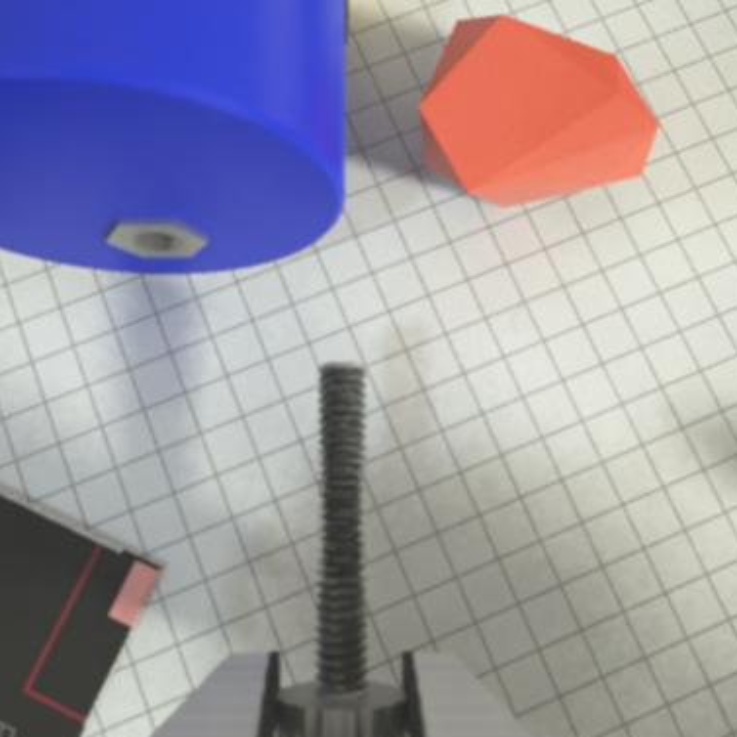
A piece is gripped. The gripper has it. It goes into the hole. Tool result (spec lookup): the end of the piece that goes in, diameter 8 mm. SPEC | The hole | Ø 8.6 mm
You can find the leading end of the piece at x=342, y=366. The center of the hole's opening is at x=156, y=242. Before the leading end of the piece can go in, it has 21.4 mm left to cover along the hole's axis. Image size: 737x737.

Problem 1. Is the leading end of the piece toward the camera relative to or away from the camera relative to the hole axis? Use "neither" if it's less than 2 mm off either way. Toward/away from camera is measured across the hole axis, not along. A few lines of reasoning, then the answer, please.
Leading end at x=342, y=366, hole at x=156, y=242
Gap along the axis ≈ 21.4 mm
Pushed straight in, it lands at x=342, y=237
Its miss has a component of 13.0 px toward the camera
Scale that way ≈ 2.22 px/mm
Offset = 13.0 / 2.22 = 5.9 mm
So: toward

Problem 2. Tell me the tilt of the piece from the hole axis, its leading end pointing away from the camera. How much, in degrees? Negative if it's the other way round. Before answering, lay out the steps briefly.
Leading end at x=342, y=366
50 mm back along its center line: x=341, y=708
If it were straight, that would be at x=342, y=708
The difference has a component of 0.1 px away from the camera
At about 1.97 px/mm, that's 0.1 / 1.97 = 0.1 mm
Its rear end leans asin(0.1 / 50) = 0° that way
So: 0

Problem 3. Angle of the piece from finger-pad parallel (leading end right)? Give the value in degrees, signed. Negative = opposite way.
0

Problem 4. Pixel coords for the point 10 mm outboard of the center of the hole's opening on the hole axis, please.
x=153, y=300

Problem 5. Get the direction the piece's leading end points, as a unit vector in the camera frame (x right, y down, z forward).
[0.00, -0.98, 0.21]

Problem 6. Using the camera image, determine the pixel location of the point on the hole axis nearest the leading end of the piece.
x=150, y=368
